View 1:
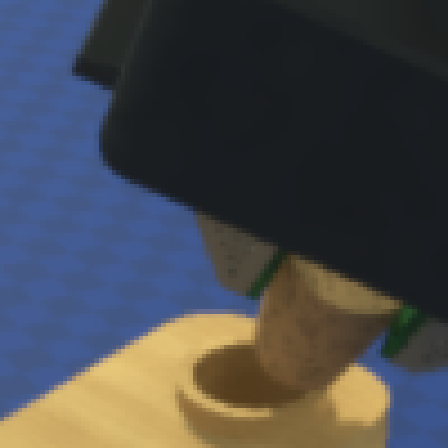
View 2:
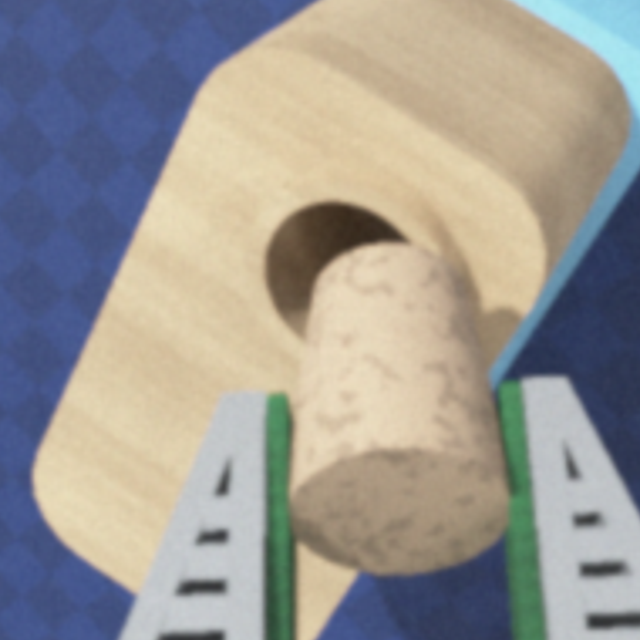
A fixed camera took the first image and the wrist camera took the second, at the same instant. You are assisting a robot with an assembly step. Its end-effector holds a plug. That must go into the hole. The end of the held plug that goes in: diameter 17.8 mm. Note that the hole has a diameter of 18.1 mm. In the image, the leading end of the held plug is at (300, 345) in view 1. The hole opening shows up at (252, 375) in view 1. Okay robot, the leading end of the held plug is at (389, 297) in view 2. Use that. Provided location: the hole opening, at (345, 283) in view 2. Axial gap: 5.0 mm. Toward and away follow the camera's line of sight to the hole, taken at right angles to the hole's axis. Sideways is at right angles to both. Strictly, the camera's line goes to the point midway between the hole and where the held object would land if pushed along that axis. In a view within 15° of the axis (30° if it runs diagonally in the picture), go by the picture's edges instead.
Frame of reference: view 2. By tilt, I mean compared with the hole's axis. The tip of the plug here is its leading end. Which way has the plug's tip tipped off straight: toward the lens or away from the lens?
Toward the lens, by 6°.

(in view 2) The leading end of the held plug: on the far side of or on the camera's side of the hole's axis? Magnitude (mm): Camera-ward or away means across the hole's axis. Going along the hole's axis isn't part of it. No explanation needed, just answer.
Camera's side, 5.4 mm

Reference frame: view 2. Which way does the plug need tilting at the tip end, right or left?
Right

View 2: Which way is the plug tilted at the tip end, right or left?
Left
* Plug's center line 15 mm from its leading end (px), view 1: (333, 292)
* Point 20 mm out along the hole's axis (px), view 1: (257, 257)
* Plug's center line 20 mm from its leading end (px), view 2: (397, 467)
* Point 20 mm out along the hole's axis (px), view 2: (263, 376)
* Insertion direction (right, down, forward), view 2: [0.35, -0.39, 0.85]
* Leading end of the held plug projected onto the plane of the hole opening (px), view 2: (406, 275)
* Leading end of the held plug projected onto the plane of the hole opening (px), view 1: (299, 374)

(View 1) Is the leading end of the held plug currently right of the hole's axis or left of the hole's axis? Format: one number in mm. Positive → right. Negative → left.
6.8

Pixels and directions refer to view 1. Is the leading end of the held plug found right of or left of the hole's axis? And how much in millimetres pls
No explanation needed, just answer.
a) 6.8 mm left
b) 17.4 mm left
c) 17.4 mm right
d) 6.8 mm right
d
